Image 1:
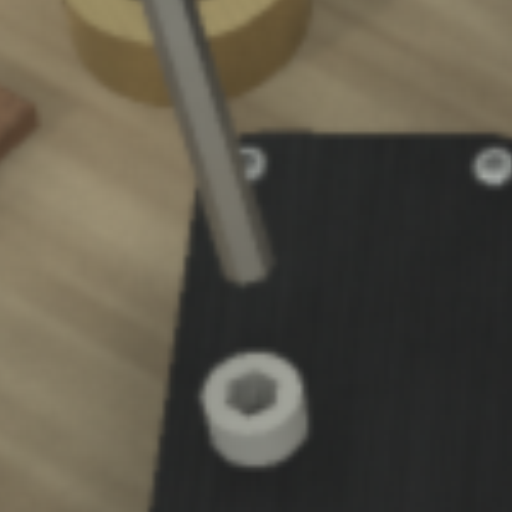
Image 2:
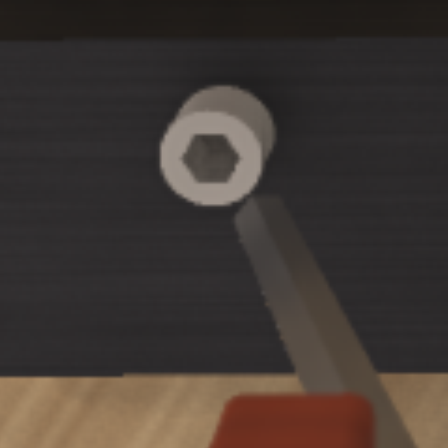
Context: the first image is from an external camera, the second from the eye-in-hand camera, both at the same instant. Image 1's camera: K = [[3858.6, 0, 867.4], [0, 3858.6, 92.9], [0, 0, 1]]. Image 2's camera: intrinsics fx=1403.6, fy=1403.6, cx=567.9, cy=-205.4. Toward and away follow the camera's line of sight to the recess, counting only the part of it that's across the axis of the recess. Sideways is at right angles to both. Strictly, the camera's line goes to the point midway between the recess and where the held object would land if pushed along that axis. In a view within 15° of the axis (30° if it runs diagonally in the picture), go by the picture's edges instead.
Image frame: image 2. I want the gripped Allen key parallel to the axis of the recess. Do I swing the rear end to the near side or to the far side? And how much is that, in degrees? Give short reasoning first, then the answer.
Tip at [261, 219]
30 mm back along its center line: [320, 342]
If it were straight, that would be at [176, 427]
The difference has a component of 112.8 px to the near side
At about 12.34 px/mm, that's 112.8 / 12.34 = 9.1 mm
Its rear end leans asin(9.1 / 30) = 18° that way, so its tip points to the far side
=> Far side, 18°
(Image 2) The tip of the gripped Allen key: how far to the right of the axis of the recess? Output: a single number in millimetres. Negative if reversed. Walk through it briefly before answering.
Tip at [261, 219], recess at [211, 158]
Gap along the axis ≈ 11.5 mm
Pushed straight in, it lands at [284, 162]
Its miss has a component of 68.5 px right
Scale that way ≈ 9.93 px/mm
Offset = 68.5 / 9.93 = 6.9 mm
=> 6.9
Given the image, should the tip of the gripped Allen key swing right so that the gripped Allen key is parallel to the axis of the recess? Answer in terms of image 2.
Yes
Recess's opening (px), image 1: [252, 393]
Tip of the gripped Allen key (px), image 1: [250, 272]
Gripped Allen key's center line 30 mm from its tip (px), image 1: [176, 28]
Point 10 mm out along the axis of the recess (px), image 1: [240, 339]
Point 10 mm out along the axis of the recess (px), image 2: [185, 207]
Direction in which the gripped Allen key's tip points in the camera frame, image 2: [-0.35, -0.02, 0.94]
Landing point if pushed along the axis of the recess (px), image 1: [263, 335]
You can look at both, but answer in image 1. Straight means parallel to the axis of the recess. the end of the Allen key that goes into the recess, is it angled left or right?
right
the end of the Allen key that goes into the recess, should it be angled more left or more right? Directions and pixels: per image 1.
left
